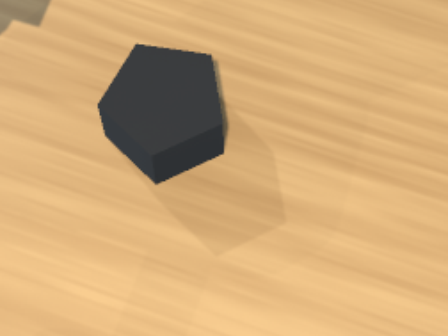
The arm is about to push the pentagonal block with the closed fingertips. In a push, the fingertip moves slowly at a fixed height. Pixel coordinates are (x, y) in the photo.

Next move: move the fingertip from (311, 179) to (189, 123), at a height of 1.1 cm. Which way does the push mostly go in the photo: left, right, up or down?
left

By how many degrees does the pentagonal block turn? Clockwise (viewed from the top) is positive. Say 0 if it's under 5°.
0
